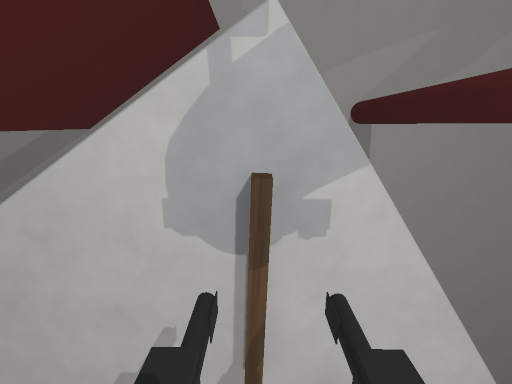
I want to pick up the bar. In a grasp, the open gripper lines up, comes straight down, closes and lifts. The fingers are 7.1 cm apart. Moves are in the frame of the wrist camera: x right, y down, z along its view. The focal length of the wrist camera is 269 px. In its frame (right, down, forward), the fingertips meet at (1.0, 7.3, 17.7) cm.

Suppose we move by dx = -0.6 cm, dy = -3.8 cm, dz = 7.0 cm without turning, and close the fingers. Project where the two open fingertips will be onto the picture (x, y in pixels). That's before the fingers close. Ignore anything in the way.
(222, 229) and (299, 229)

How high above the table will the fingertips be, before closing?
1.6 cm

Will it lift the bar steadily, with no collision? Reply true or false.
true
